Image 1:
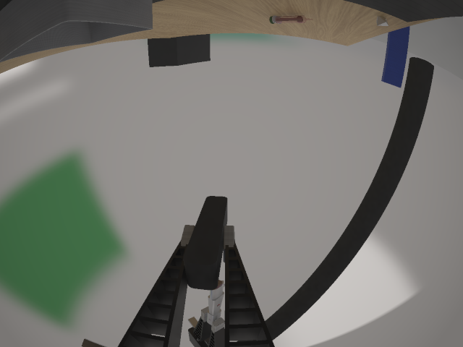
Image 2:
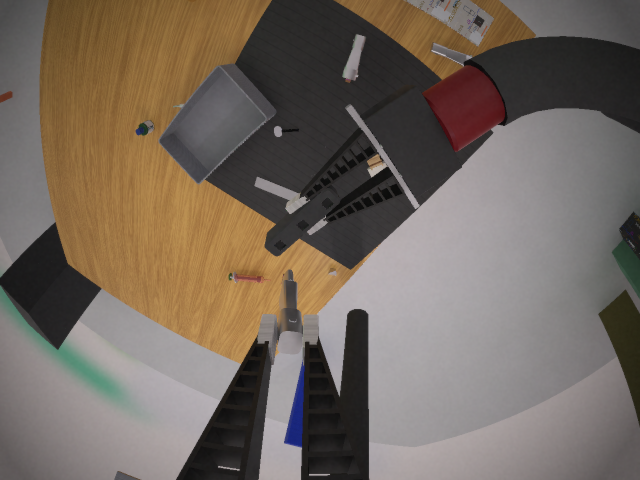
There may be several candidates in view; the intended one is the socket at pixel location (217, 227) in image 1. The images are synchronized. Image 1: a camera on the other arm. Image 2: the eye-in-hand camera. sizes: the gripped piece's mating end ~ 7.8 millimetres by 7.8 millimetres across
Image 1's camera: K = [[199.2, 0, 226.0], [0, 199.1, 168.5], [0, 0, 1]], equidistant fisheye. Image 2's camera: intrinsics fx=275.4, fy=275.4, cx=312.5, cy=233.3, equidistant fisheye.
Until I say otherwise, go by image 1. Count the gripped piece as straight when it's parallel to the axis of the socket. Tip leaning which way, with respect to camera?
Away from the camera.
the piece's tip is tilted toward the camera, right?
no
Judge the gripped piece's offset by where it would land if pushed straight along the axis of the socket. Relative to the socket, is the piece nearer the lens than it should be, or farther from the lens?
Nearer
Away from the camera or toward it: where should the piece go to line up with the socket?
Away from it
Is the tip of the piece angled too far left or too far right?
Too far right
